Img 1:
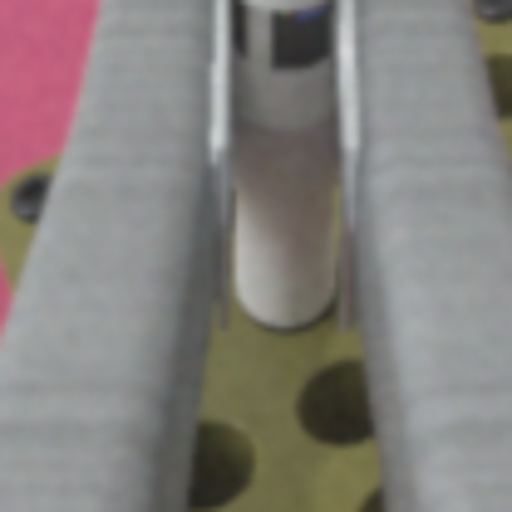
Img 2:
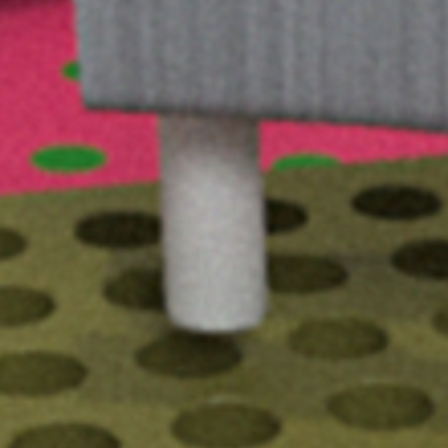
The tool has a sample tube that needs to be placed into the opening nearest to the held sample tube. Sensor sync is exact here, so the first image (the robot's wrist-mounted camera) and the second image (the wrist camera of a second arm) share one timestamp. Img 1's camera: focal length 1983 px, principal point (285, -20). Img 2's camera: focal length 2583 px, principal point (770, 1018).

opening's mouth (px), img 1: (294, 291)
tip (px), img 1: (285, 292)
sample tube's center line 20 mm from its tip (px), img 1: (285, 139)
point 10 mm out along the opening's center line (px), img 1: (270, 221)
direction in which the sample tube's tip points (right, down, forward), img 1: [0.00, 0.74, 0.67]
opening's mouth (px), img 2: (188, 353)
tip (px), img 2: (217, 319)
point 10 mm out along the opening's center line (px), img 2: (179, 245)
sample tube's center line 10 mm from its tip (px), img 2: (212, 201)
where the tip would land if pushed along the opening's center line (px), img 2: (219, 355)
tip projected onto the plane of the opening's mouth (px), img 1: (293, 315)
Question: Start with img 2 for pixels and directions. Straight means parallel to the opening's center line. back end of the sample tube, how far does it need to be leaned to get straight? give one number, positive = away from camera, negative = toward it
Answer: -12°
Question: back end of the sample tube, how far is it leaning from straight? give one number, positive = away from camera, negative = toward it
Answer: +12°
